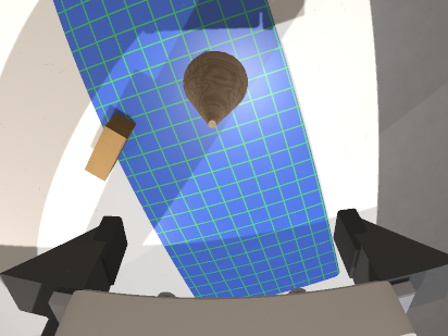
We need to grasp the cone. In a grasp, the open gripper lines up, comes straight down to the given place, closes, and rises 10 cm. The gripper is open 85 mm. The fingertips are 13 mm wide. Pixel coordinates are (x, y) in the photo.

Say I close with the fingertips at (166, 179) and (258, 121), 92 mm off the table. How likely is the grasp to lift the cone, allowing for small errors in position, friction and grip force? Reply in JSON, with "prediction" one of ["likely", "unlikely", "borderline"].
{"prediction": "unlikely"}
